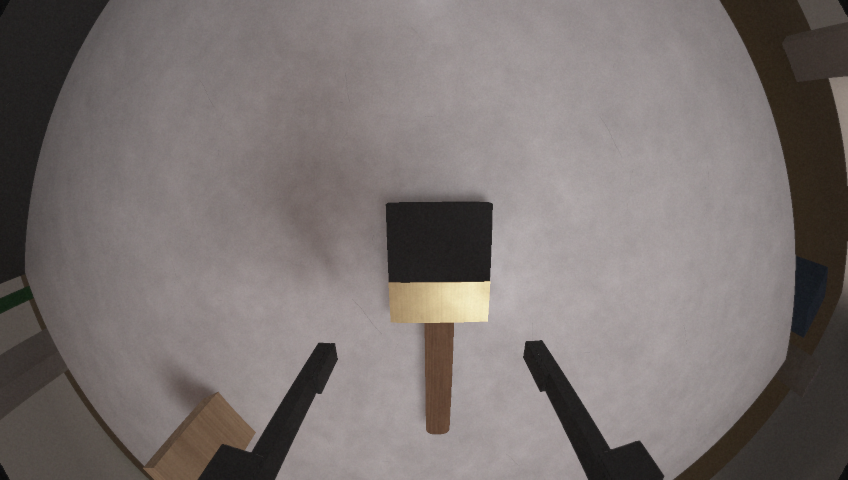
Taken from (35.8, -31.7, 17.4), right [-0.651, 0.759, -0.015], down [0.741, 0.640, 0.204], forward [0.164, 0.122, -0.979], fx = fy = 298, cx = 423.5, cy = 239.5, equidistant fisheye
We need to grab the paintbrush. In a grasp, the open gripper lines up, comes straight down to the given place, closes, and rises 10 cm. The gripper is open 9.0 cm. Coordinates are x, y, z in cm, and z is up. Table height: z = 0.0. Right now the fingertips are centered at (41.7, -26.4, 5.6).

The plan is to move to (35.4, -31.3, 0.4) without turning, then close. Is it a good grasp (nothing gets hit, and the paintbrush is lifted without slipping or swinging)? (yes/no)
no
